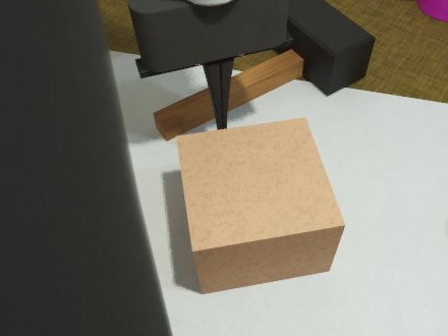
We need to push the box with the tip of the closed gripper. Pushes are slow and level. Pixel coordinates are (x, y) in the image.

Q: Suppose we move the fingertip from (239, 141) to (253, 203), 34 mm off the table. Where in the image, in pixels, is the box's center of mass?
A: (254, 205)

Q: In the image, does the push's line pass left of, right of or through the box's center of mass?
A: Through it

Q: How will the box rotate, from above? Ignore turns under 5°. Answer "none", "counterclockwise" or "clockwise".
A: none
